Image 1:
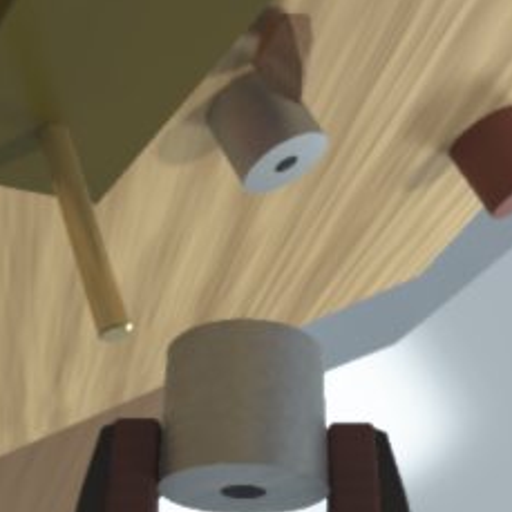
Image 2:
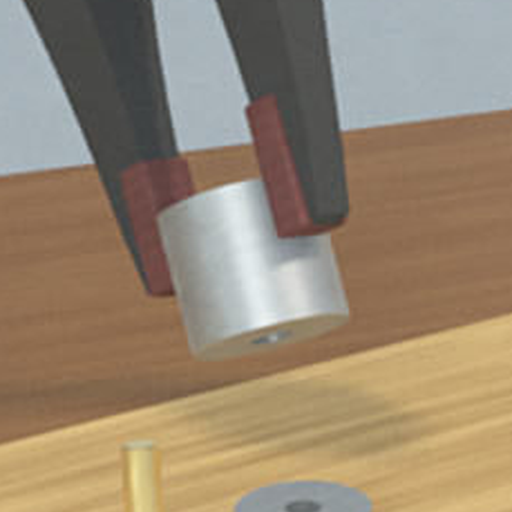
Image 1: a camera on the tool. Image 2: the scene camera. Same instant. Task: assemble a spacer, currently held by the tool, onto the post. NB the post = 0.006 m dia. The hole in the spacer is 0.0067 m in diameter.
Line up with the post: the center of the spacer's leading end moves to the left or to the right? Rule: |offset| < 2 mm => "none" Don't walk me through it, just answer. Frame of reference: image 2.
Left
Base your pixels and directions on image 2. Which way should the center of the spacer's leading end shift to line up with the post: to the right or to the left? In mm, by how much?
Left, 21.0 mm
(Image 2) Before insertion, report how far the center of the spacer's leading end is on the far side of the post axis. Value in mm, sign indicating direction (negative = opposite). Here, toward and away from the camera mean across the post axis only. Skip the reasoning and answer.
-5.8
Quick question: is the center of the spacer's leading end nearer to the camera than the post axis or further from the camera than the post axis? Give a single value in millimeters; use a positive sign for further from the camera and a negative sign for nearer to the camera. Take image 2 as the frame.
-5.8
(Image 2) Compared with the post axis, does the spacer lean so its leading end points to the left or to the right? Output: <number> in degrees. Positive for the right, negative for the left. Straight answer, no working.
+11
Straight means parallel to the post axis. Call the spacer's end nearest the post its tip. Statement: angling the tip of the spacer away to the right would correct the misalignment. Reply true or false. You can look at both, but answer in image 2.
false
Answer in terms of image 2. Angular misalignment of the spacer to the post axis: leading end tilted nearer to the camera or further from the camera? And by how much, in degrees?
Nearer, 17°
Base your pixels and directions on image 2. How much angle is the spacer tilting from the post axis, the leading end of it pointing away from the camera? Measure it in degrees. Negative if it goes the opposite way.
-17
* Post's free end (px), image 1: (115, 334)
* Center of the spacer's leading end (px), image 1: (245, 355)
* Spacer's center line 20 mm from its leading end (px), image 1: (243, 480)
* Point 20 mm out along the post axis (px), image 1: (147, 438)
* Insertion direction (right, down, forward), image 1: [-0.33, -0.83, 0.45]
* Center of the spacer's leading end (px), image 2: (272, 338)
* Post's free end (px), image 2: (140, 443)
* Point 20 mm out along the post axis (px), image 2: (132, 314)
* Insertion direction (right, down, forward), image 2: [0.03, 0.97, 0.23]
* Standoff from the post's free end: 16.3 mm
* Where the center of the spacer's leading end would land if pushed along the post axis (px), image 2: (277, 443)
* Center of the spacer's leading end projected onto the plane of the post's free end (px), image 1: (212, 270)
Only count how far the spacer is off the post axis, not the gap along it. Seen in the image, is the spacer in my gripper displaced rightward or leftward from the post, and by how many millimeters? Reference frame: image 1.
Rightward, 19.1 mm
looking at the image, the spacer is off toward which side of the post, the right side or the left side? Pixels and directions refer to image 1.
the right side
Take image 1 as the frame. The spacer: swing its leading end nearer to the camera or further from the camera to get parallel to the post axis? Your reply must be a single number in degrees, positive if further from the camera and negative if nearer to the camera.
-4
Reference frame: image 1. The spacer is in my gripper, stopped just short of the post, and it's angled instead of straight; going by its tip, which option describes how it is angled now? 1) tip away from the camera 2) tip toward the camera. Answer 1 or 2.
1
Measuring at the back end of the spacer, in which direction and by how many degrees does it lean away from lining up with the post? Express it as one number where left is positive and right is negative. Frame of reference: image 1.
+20°
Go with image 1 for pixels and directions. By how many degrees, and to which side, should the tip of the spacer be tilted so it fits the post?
20° to the left
